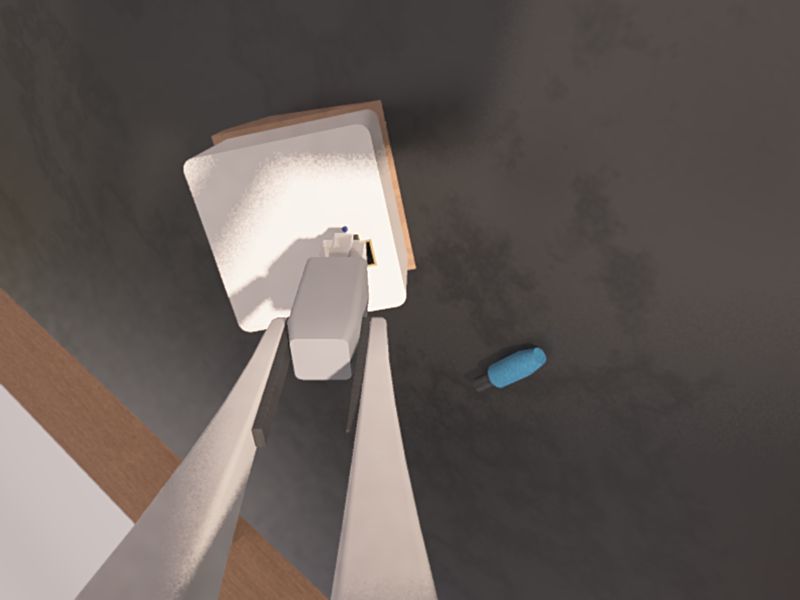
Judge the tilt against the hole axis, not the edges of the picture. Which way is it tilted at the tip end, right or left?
left
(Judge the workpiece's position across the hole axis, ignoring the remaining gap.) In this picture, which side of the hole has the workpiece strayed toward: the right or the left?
It has strayed toward the left.
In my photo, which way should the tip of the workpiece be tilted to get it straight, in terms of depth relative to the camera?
Away from the camera
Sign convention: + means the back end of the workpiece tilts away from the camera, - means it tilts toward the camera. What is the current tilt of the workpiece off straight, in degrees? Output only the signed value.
+10.5
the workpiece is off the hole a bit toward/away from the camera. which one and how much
toward, 4.3 mm
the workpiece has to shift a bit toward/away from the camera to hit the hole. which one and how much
away, 4.3 mm
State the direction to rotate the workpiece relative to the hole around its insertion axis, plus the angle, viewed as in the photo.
counterclockwise, 10.6°
